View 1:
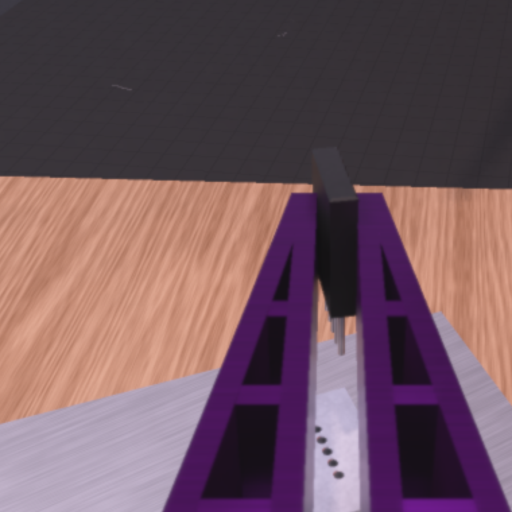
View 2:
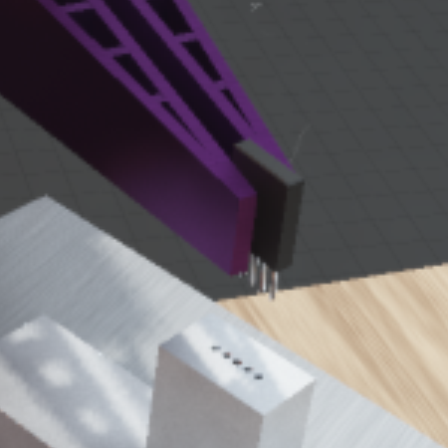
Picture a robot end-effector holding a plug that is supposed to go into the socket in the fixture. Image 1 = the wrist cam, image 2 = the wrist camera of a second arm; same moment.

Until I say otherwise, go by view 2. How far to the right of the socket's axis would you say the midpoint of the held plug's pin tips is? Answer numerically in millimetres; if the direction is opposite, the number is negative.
0.4

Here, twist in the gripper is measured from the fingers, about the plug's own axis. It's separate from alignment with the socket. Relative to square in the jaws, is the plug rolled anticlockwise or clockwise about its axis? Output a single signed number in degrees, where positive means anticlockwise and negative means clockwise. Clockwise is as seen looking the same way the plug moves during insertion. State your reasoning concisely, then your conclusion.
Across its leading end, its midline runs from [231, 266] to [273, 300]
Square in the fingers, that would run from [236, 264] to [268, 302]
So it's rolled about 10° anticlockwise
Answer: 10

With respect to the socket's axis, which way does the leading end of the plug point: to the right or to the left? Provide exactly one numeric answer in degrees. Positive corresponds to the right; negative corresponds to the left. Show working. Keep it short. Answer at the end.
Leading end at [252, 283]
20 mm back along its center line: [265, 187]
If it were straight, that would be at [268, 186]
The difference has a component of 2.8 px to the left
At about 6.11 px/mm, that's 2.8 / 6.11 = 0.5 mm
Its top leans asin(0.5 / 20) = 1° that way, so its leading end points to the right
Answer: 1

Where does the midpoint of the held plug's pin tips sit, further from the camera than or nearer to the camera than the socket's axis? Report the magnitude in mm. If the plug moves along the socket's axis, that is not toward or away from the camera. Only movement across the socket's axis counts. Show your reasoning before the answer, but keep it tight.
View 2: leading end at [252, 283], socket at [236, 362]
View 1: leading end at [334, 330], socket at [327, 451]
Let g be the gap along the axis, d the offset away from view 2's camera, and s the offset to the right in view 2
s ≈ 0.4 mm
In view 2 it looks 13.7 mm out along the axis: 0.77 g + 0.63 d = 13.7
In view 1 it looks 16.6 mm out along the axis: 0.7 g - 0.56 d + 0.45 s = 16.6
Solving: g = 20.7 mm, d = -3.5 mm
Answer: 3.5 mm nearer

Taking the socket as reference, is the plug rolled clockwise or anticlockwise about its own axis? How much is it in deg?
9 degrees clockwise

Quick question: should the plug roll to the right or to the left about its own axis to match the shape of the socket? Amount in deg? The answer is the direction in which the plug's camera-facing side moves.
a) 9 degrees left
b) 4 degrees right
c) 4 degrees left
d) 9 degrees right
d

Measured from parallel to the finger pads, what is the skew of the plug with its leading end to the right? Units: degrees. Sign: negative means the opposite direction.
0
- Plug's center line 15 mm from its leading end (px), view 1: [334, 241]
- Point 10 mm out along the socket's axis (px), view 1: [324, 402]
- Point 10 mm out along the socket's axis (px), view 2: [244, 318]
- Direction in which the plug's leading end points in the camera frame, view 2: [-0.09, 0.81, 0.57]
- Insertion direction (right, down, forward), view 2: [-0.11, 0.83, 0.55]
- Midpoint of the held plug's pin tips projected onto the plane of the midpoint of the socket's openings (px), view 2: [236, 375]
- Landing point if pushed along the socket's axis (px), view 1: [339, 435]

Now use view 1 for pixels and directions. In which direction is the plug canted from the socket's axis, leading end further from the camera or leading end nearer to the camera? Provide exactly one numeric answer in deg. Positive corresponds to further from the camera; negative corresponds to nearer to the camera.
-1
